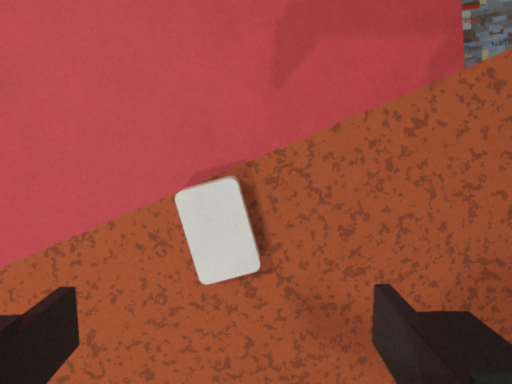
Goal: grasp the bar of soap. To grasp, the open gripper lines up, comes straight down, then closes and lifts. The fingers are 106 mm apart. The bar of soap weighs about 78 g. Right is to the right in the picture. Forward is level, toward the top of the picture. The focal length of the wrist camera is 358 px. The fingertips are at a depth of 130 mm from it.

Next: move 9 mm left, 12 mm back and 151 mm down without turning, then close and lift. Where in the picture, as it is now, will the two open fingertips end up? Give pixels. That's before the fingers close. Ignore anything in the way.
(161, 238) and (296, 237)

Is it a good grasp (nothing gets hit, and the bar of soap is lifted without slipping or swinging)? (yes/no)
no
